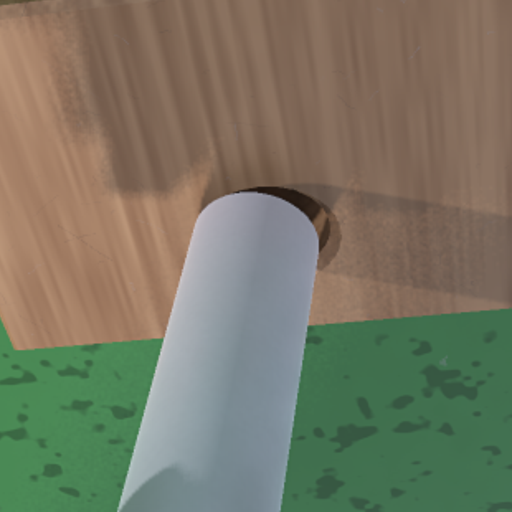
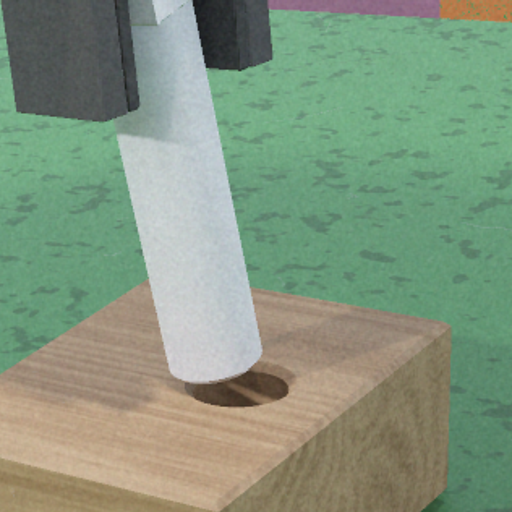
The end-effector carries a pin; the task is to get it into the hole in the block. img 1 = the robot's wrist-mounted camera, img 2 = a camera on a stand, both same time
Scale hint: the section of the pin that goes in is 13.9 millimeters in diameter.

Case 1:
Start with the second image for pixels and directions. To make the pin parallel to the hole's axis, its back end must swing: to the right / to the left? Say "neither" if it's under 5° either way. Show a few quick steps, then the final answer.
Tip at x=216, y=364
50 mm back along its center line: x=148, y=46
If it were straight, that would be at x=207, y=32
The difference has a component of 58.3 px to the left
At about 7.35 px/mm, that's 58.3 / 7.35 = 7.9 mm
Its back end leans asin(7.9 / 50) = 9° that way, so its tip points to the right
Answer: right

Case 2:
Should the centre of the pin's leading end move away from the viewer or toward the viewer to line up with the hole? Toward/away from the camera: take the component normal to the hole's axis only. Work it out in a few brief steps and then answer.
The second image: tip at x=216, y=364, hole at x=240, y=383
The first image: tip at x=257, y=235, hole at x=268, y=238
Let g be the gap along the axis, d the offset away from the second image's camera, and s the offset to the right in the second image
s ≈ -3.4 mm
In the second image it looks 3.0 mm out along the axis: 0.91 g + 0.42 d = 3.0
In the first image it looks -1.2 mm across the axis (right is positive): 0.78 d + 0.63 s = -1.2
Solving: g = 2.7 mm, d = 1.2 mm
Answer: toward

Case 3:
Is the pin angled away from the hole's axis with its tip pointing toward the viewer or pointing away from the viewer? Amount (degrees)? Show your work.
If it were straight, the pin would be seen about 66° from end-on
It's seen about 63° from end-on
Its back end leans 66 - 63 = 3° toward the viewer, so its tip points away from the viewer
Answer: 3° away
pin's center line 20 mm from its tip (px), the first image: x=228, y=371
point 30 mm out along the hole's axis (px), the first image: x=270, y=468
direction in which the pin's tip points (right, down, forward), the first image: [0.17, -0.59, 0.79]
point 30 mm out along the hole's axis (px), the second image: x=236, y=191
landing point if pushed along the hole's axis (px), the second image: x=217, y=381
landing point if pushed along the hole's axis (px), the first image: x=257, y=217
